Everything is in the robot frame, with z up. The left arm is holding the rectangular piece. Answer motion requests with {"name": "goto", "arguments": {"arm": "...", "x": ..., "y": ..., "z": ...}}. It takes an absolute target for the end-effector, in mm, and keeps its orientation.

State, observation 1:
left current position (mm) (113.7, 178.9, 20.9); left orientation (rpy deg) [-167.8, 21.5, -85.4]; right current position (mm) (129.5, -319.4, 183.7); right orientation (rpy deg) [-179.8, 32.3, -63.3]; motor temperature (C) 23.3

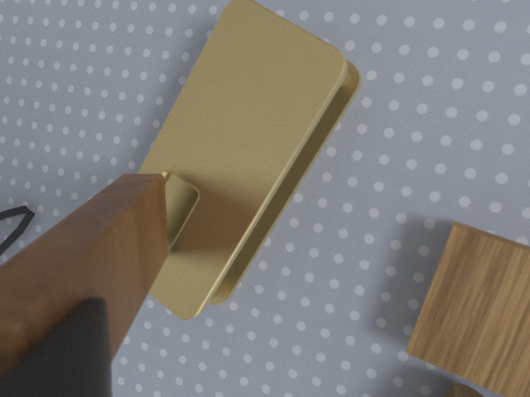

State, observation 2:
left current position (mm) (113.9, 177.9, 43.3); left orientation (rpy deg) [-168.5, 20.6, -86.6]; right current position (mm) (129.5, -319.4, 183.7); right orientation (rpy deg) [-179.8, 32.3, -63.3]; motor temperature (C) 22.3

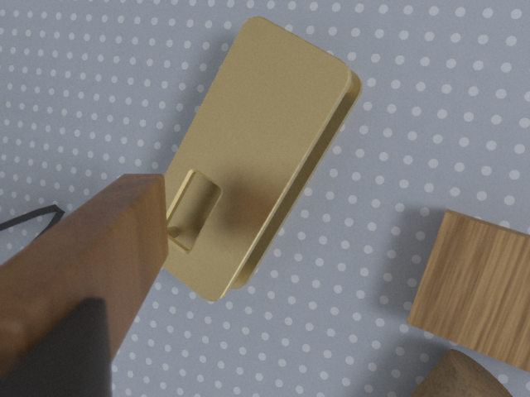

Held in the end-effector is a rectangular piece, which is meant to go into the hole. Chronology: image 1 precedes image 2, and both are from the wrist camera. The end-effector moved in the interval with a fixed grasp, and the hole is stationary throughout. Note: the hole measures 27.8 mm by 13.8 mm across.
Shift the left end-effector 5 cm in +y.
{"name": "goto", "arguments": {"arm": "left", "x": 113.9, "y": 227.9, "z": 43.3}}
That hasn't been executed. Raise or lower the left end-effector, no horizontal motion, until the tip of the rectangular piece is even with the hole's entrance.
{"name": "goto", "arguments": {"arm": "left", "x": 113.9, "y": 177.9, "z": 14.6}}
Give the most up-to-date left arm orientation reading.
[-168.5, 20.6, -86.6]
